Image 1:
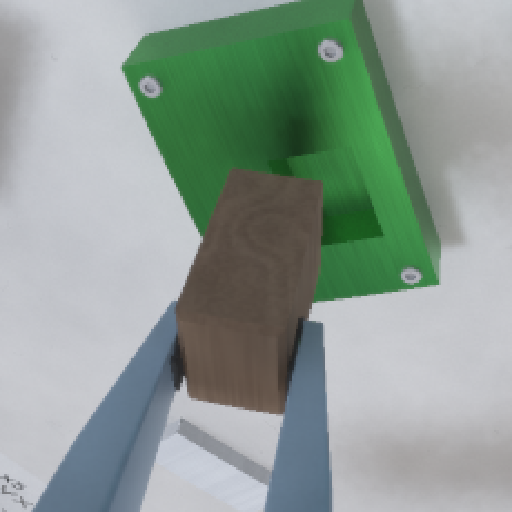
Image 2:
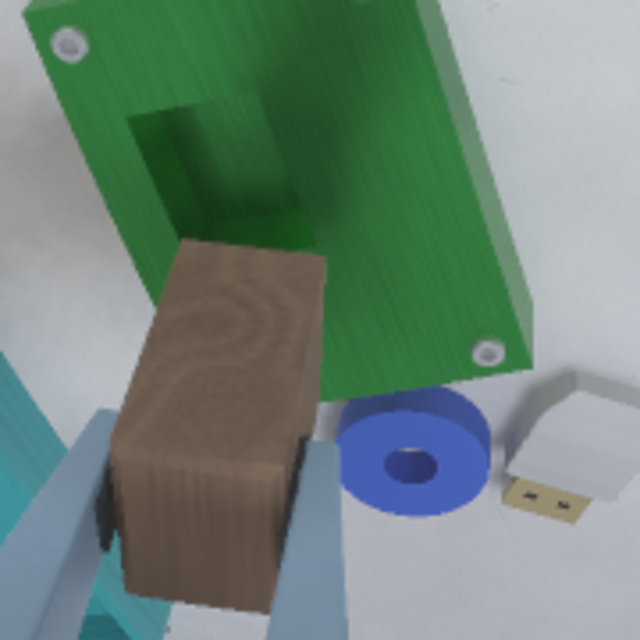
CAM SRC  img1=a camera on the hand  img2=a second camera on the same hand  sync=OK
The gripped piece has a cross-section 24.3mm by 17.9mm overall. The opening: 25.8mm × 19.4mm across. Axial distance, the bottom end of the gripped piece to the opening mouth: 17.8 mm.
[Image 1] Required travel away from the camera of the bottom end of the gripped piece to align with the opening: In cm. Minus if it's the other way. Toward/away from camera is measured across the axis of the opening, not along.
+0.69

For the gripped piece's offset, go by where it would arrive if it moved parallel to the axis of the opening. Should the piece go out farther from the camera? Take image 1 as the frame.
Yes

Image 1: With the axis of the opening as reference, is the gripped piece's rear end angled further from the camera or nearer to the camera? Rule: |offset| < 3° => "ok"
ok

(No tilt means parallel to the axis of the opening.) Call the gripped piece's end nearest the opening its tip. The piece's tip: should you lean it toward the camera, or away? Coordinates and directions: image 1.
away

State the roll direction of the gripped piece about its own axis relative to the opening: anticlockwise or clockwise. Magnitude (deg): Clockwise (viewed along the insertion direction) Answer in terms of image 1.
Clockwise, 20.4°

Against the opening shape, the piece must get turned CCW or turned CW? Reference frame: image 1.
CCW

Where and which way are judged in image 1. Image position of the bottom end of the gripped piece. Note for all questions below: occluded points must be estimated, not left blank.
(278, 217)

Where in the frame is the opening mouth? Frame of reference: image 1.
(326, 200)

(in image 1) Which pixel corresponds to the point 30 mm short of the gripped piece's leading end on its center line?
(244, 328)

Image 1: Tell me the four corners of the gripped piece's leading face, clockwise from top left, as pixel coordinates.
(239, 169), (317, 181), (315, 261), (242, 250)

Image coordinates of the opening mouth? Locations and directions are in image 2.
(221, 183)

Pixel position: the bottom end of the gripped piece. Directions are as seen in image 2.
(254, 318)

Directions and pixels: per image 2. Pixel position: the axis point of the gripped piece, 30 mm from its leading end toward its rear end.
(213, 479)

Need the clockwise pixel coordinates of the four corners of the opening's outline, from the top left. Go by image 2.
(124, 117), (256, 91), (317, 246), (191, 266)

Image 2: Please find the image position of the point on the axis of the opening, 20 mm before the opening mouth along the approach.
(190, 271)

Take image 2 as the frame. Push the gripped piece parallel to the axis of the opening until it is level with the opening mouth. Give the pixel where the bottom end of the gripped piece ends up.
(276, 238)

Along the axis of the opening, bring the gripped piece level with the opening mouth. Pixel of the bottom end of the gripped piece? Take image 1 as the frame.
(293, 166)
